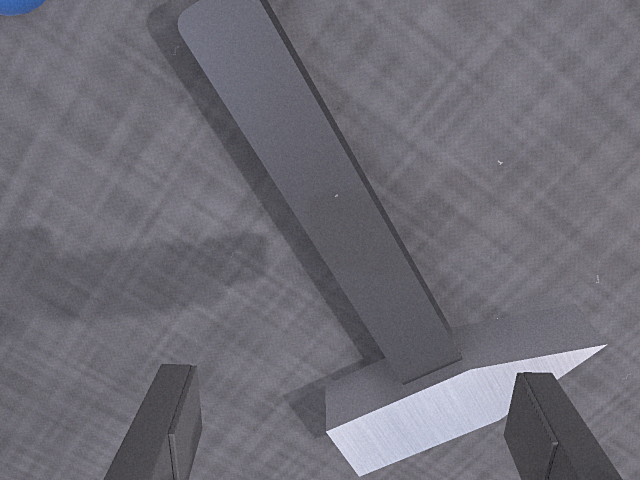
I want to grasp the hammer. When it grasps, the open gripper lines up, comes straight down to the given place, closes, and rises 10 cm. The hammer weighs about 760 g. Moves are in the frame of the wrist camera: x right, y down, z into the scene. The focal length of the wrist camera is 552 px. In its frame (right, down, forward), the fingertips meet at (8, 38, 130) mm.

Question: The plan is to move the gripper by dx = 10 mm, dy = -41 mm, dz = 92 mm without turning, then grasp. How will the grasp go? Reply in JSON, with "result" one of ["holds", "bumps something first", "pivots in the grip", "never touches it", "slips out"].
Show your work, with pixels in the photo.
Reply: Open fingertips: (273, 230) and (454, 235)
Their height above the table: 9 mm
Way in: clear.
The fingers overlap it by 14 mm from their tips.
Width at the pads: 41 mm
Once gripped, the pads press on it about 20° from head-on.
Weight: about 760 g
Center of mass: (428, 375), 75 mm horizontally from the middle of where it's gripped
That's more twist than the pads can resist.
Answer: {"result": "pivots in the grip"}
